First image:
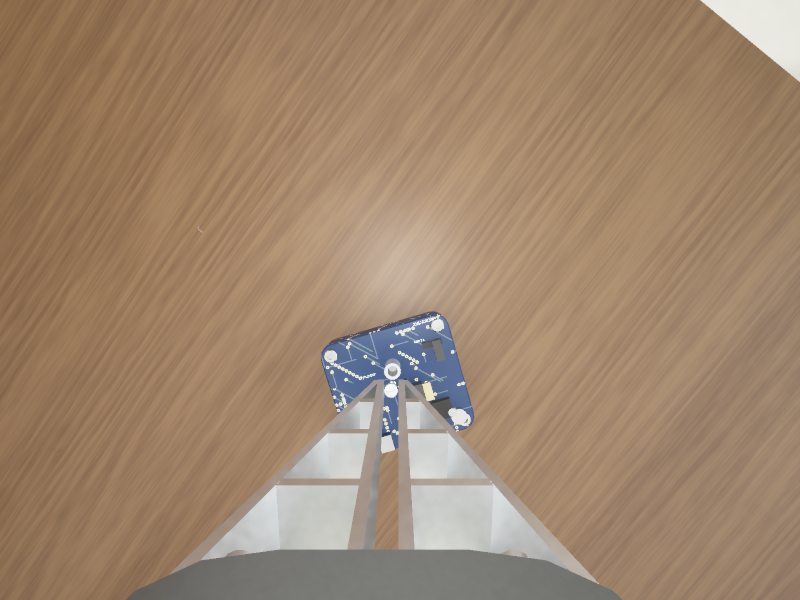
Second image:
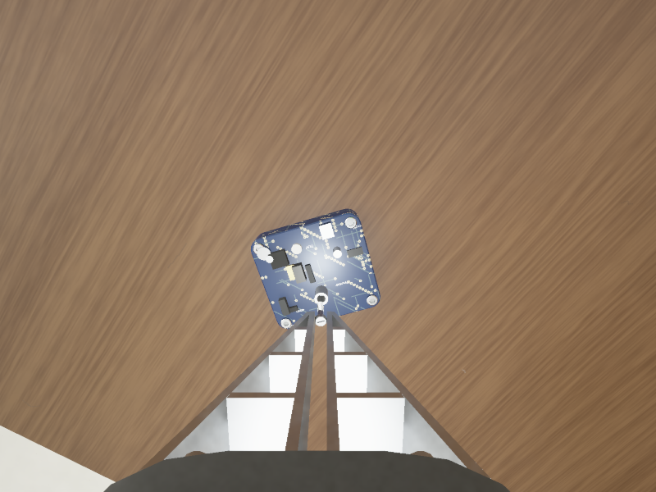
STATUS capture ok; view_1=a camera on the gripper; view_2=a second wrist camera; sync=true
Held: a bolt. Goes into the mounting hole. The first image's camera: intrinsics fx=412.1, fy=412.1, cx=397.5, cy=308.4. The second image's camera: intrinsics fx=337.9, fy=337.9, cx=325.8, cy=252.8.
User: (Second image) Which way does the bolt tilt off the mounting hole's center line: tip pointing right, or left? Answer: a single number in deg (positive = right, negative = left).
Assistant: -2.1
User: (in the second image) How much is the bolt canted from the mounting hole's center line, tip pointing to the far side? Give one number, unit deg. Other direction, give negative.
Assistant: -7.1
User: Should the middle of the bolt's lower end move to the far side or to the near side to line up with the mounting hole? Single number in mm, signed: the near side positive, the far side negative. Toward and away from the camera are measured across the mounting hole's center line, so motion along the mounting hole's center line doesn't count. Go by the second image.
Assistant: -3
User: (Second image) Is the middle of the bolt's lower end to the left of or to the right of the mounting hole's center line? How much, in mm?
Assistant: 0 mm
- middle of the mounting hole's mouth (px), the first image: [392, 371]
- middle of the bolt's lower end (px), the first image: [392, 384]
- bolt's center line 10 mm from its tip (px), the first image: [391, 388]
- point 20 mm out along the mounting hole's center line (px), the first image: [391, 383]
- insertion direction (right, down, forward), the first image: [0.00, -0.09, 1.00]
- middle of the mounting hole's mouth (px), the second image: [321, 299]
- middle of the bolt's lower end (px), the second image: [320, 303]
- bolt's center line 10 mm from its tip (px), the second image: [320, 314]
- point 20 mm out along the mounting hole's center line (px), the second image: [320, 315]
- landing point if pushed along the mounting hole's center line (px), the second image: [320, 294]
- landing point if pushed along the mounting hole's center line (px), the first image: [393, 377]
